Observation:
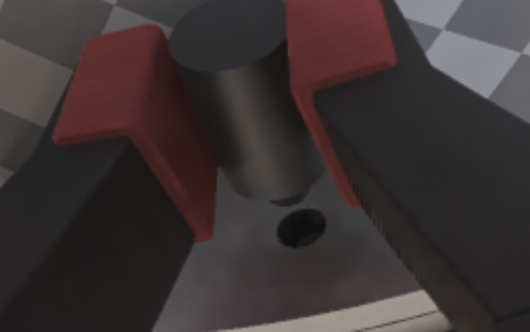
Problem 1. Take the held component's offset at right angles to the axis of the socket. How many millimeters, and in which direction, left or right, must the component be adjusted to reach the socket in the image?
0.8 mm, left
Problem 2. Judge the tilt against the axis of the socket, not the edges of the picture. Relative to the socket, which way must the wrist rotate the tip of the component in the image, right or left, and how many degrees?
Right, 5.0 degrees
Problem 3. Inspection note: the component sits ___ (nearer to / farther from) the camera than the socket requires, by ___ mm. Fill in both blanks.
Farther from, 1.3 mm
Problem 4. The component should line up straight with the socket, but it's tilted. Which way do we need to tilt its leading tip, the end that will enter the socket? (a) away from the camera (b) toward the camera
b
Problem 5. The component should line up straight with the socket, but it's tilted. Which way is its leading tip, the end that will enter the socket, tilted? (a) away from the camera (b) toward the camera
a
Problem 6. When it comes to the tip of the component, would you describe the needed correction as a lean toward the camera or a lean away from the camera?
Toward
